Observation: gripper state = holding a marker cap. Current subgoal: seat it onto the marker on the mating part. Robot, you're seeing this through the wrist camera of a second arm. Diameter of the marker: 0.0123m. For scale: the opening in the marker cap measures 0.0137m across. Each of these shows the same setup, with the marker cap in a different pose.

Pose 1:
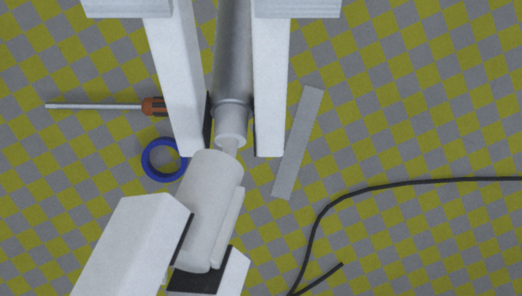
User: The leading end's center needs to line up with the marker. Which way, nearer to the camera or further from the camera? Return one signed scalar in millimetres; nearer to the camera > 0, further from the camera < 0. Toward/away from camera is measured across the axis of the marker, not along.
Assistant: -11.8

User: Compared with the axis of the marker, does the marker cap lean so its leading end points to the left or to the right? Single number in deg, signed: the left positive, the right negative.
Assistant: -16

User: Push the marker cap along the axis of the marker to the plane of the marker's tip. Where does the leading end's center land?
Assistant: (220, 143)

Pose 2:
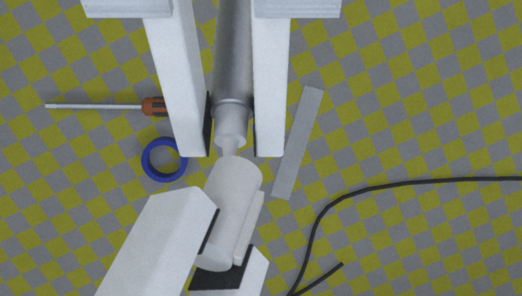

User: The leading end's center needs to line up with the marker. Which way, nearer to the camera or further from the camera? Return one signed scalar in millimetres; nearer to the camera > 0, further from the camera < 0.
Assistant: -3.6

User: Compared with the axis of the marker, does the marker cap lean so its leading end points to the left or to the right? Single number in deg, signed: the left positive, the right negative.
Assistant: -16

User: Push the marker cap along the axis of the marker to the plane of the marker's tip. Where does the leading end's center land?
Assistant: (239, 156)

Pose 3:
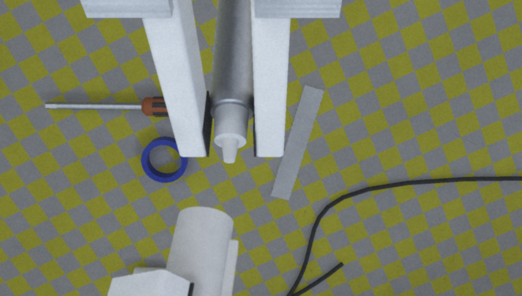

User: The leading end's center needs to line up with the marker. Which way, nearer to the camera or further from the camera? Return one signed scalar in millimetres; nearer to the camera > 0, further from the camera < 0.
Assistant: -8.2

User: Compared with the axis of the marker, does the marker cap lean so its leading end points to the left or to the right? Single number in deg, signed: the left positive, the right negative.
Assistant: -6

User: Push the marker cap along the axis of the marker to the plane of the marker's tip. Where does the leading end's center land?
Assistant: (211, 148)

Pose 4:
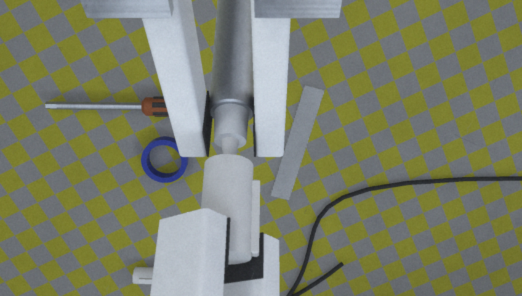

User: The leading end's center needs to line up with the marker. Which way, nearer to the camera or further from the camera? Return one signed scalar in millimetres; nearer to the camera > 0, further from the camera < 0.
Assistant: 0.0

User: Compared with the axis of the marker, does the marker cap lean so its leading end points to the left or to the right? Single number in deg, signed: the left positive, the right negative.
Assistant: 0

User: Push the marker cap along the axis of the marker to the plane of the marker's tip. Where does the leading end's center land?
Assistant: (229, 161)

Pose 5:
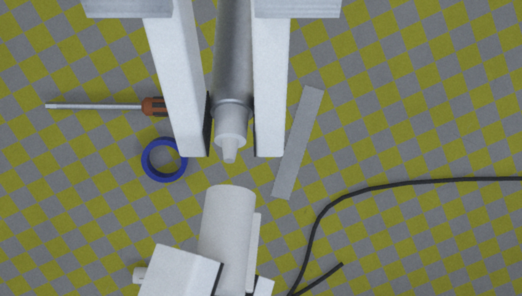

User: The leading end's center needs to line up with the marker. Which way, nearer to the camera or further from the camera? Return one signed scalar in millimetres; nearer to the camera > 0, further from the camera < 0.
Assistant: 1.4

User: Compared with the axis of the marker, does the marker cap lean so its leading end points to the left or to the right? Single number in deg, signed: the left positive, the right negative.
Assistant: -5

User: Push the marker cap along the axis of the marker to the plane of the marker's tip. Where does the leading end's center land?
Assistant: (232, 163)

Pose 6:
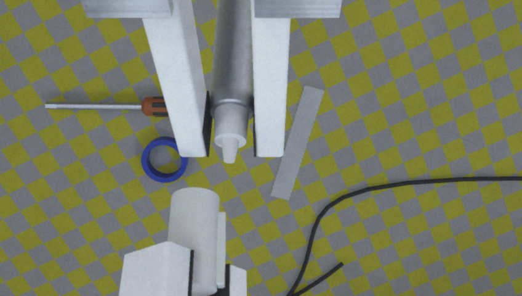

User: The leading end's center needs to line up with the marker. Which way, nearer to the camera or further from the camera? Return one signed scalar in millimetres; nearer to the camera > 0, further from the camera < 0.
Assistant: 9.8

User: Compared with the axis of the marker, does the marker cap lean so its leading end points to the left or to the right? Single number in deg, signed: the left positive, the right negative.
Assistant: 2

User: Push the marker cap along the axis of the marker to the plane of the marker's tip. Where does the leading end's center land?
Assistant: (197, 171)
